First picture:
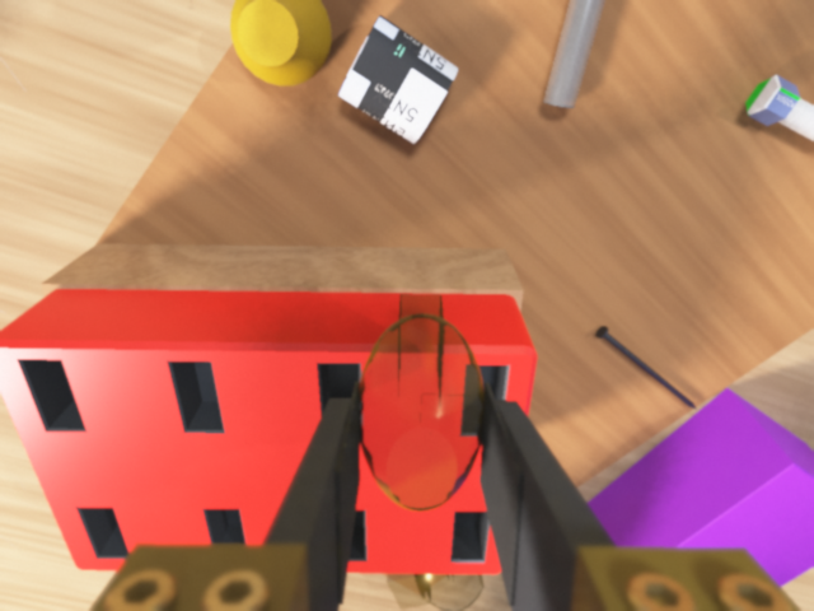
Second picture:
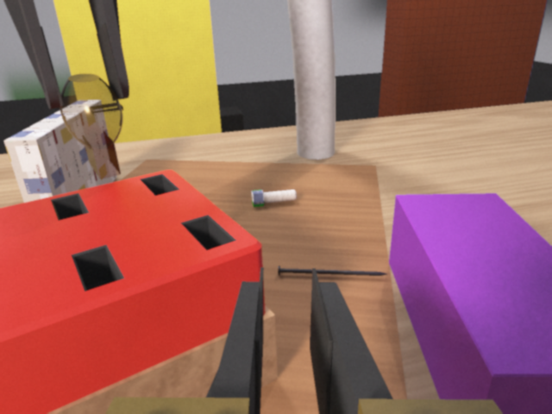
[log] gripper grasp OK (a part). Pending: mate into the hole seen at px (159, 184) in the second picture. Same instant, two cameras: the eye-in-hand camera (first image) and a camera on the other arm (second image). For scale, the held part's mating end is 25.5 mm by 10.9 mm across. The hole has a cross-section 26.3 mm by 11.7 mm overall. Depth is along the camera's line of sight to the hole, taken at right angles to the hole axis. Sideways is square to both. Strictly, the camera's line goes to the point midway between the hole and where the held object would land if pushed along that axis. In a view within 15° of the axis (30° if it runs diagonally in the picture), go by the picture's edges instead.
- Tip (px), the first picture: (419, 332)
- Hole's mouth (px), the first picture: (484, 402)
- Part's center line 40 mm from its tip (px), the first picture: (421, 438)
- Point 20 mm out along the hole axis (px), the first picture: (493, 448)
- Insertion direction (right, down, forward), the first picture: [0.00, -0.47, 0.88]
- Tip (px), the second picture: (104, 169)
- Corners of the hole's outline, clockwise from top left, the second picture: (140, 179), (161, 174), (178, 189), (156, 195)
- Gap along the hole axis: 4.6 mm
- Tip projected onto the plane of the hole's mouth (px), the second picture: (106, 177)
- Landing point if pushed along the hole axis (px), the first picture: (419, 324)

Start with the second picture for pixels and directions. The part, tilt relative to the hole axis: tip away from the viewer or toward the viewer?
Away

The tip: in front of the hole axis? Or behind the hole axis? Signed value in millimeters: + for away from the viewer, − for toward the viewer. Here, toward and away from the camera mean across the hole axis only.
+22.6

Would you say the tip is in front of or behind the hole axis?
Behind

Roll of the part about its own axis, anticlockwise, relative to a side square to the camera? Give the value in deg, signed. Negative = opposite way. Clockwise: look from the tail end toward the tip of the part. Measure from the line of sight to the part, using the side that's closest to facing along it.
+8
